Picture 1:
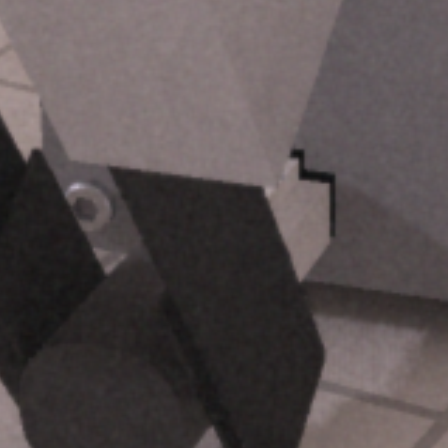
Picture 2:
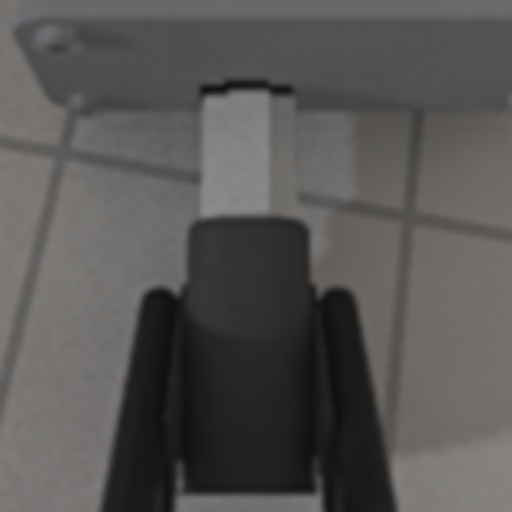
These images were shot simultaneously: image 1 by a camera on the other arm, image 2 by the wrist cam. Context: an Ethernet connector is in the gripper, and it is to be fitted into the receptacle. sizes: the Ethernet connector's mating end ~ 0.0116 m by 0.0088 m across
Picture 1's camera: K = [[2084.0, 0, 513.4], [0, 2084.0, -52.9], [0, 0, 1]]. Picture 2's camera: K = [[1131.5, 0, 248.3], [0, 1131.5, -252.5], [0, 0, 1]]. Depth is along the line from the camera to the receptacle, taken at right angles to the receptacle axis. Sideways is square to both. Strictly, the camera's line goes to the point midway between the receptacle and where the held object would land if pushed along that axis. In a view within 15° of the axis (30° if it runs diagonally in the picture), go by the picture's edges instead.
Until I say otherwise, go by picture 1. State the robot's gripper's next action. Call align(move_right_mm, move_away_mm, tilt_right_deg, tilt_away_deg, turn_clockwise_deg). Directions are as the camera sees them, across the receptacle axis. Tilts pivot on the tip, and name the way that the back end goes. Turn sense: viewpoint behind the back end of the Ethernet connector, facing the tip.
align(-0.3, 0.2, 0, 0, 0)
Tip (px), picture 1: (277, 204)
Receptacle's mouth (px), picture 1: (279, 198)
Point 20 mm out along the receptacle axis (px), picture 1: (205, 286)
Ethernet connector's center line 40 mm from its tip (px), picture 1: (114, 402)
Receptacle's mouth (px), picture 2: (246, 92)
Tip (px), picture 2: (248, 102)
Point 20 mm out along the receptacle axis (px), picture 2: (246, 257)
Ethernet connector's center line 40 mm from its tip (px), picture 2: (248, 465)
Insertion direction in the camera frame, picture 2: [0.00, -0.84, 0.54]
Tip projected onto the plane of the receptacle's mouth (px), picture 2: (248, 92)
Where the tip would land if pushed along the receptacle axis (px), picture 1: (282, 198)
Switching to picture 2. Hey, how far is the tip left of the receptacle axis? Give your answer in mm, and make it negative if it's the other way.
-0.3
